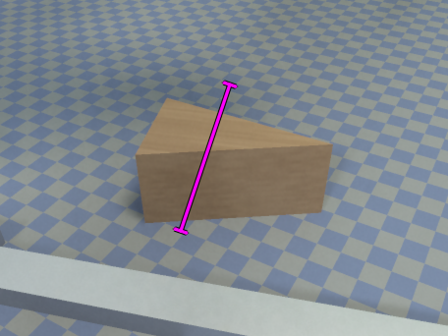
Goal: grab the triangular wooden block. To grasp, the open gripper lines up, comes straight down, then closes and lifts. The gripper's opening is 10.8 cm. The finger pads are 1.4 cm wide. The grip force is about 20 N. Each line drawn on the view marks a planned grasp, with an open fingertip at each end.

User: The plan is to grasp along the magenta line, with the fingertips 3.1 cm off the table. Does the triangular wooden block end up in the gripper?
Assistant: Yes.
